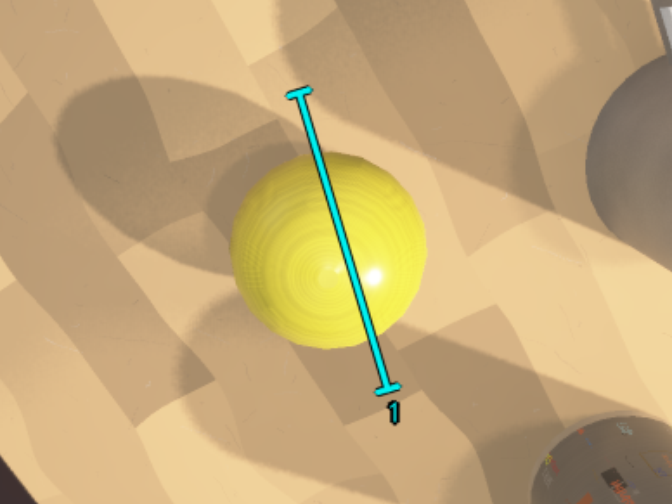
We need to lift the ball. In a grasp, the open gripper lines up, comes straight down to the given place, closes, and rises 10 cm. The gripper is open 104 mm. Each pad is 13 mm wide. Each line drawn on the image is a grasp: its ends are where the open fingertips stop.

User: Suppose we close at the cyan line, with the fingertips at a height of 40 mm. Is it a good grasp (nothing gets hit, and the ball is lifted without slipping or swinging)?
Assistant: Yes.
